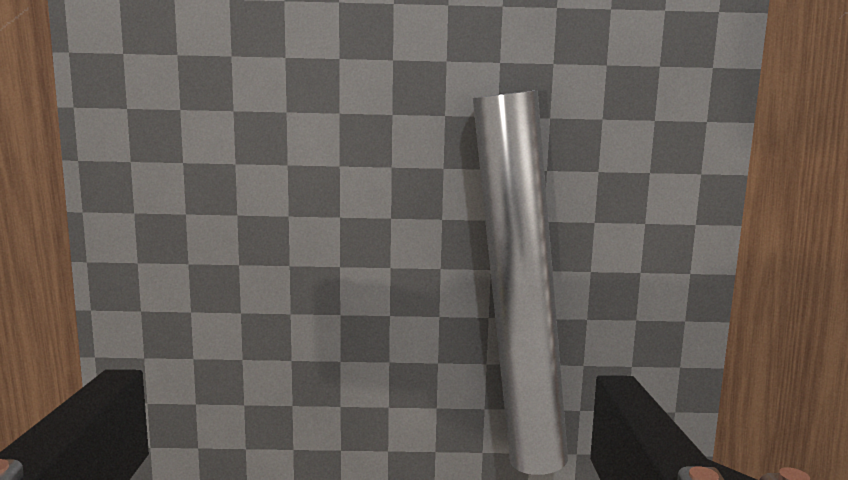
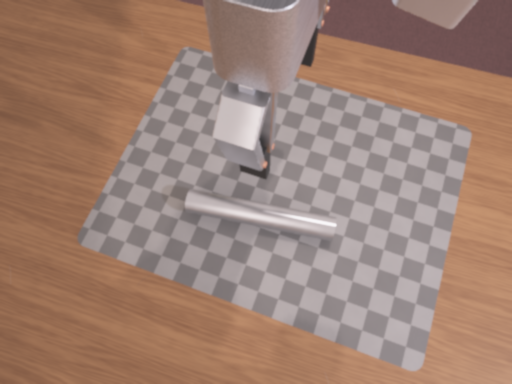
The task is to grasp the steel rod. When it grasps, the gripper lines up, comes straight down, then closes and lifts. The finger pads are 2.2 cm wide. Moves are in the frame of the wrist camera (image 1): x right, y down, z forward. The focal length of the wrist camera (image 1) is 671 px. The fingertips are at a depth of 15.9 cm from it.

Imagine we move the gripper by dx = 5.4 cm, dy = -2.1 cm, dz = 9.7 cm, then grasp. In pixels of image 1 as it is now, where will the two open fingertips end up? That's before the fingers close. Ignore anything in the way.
(393, 291) and (669, 295)

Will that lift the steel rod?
No

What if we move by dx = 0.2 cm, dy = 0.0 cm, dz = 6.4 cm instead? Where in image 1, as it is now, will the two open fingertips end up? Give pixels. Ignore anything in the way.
(232, 363) and (552, 367)

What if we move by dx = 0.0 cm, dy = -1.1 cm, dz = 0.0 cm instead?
(145, 365) and (593, 371)

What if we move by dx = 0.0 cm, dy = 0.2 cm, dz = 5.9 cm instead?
(221, 371) and (547, 375)

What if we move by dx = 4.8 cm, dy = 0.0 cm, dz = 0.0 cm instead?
(350, 413) and (796, 418)
